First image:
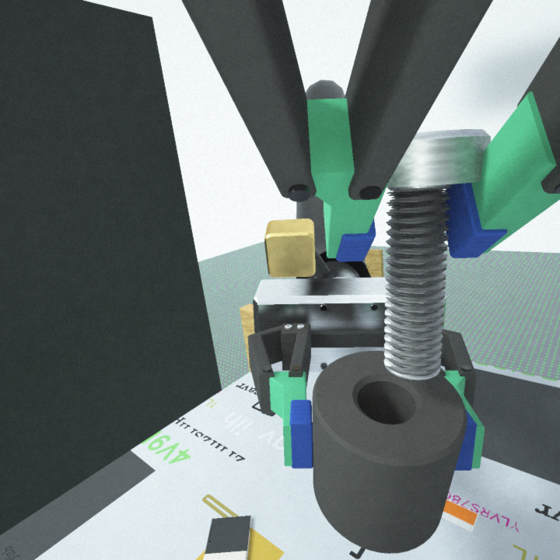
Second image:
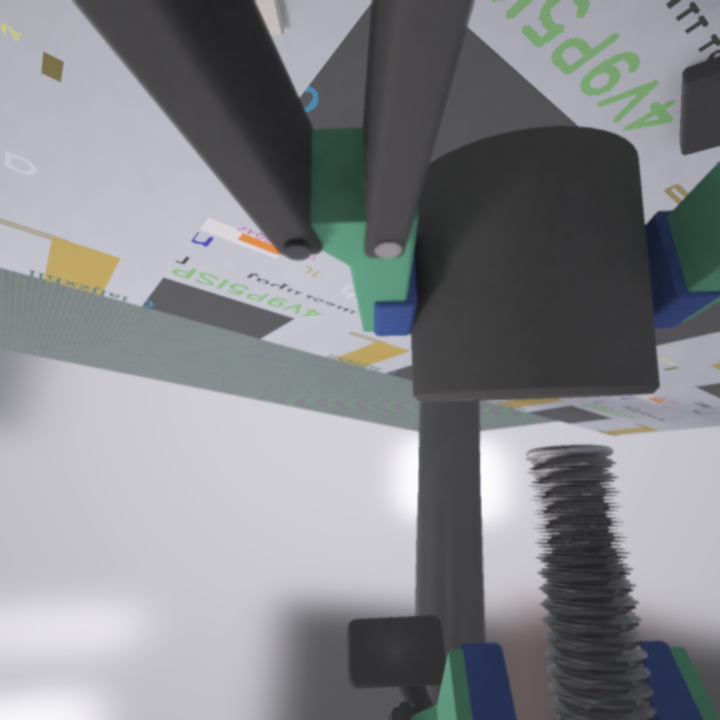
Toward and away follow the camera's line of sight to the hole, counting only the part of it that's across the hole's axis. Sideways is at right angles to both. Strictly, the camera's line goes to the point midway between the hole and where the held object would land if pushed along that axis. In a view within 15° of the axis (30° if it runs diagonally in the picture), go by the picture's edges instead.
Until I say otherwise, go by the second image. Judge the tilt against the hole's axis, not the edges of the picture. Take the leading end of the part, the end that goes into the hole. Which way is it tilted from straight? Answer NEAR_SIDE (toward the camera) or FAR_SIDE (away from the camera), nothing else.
FAR_SIDE
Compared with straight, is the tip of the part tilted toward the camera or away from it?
The tip is tilted 12° away from the camera.
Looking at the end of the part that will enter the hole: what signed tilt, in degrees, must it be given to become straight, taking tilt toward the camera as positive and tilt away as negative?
12°
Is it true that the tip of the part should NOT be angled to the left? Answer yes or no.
yes
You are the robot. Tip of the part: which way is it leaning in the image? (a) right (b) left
b
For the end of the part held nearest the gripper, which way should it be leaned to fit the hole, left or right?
left
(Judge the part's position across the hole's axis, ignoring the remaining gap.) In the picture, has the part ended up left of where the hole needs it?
No
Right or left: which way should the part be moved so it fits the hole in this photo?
left
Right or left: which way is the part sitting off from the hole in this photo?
right
